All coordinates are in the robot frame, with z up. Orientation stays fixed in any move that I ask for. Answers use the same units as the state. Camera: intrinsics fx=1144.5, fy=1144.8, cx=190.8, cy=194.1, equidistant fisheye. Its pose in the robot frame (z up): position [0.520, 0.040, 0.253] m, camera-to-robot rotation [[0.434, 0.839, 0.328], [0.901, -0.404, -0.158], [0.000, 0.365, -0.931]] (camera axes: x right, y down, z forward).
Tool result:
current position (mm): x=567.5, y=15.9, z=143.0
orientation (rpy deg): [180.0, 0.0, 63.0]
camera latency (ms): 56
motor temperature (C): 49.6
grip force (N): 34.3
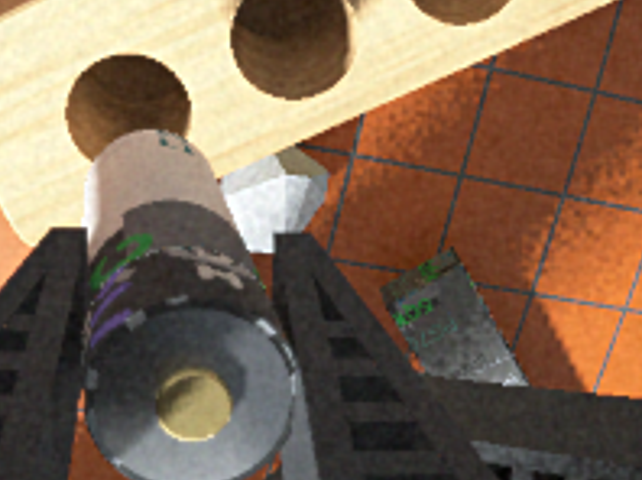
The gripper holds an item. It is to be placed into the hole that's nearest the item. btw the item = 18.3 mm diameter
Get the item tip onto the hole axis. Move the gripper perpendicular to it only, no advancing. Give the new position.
x=561.6, y=14.2, z=143.0
